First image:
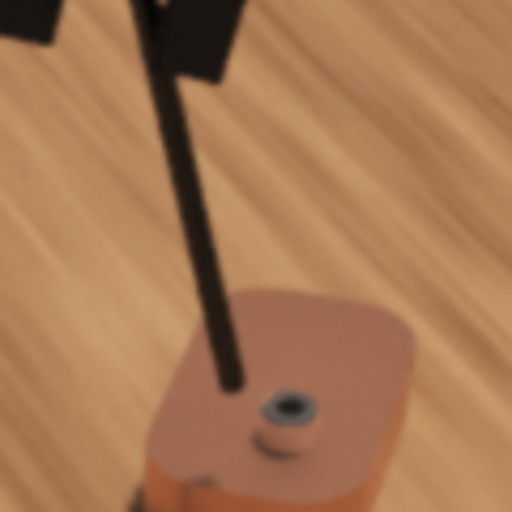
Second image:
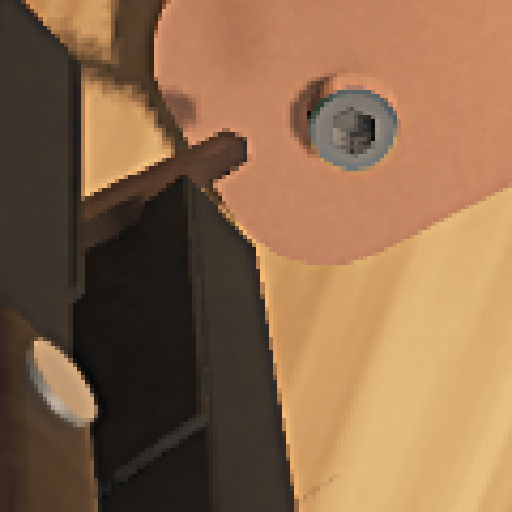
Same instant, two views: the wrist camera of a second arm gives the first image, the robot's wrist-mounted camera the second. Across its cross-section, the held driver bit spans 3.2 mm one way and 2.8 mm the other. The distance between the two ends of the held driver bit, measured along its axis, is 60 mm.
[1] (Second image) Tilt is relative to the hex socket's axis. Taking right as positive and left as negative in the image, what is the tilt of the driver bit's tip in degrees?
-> 8°

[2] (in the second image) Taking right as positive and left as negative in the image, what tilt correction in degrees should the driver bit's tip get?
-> -8°

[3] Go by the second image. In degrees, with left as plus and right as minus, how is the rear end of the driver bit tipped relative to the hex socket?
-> +8°

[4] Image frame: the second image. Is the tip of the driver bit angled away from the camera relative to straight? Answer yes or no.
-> yes

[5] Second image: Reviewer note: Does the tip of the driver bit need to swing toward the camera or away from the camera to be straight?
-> The tip needs to swing 14° toward the camera.

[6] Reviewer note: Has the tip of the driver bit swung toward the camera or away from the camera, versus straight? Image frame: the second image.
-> The tip has swung 14° away from the camera.

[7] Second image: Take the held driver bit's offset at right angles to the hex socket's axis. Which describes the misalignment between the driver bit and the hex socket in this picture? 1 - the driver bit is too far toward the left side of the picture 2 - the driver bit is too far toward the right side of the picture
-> 1

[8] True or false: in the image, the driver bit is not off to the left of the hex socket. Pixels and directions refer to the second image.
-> False

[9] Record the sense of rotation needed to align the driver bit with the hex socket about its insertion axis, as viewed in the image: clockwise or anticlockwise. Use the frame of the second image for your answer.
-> clockwise

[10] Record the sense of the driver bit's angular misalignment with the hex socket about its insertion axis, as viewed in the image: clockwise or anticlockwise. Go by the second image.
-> anticlockwise

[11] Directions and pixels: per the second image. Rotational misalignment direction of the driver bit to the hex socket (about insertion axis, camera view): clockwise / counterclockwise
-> counterclockwise
